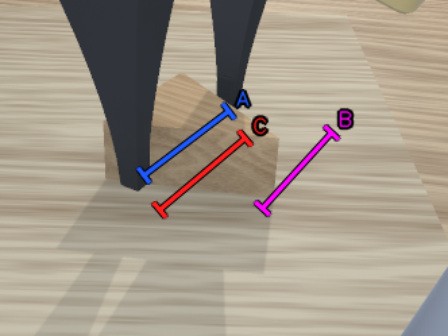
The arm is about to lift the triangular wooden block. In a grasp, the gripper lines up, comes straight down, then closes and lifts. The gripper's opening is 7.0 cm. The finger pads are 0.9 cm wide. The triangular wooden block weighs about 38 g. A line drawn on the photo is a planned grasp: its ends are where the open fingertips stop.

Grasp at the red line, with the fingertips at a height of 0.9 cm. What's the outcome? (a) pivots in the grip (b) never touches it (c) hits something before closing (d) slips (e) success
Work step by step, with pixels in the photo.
Open fingertips: [159, 209] and [245, 138]
Way in: clear.
The fingers overlap it by 2.1 cm from their tips.
Width at the pads: 2.6 cm
Once gripped, the pads press on it about 25° from head-on.
Weight: about 38 g
Center of mass: [186, 137], 1.8 cm horizontally from the middle of where it's gripped
The pads can hold that.
Answer: e
